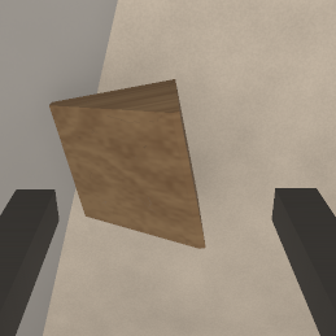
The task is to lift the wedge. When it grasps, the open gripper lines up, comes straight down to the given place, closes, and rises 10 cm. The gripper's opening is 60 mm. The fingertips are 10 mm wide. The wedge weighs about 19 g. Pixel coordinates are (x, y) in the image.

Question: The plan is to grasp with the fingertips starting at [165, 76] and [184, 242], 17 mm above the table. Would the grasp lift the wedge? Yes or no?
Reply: Yes
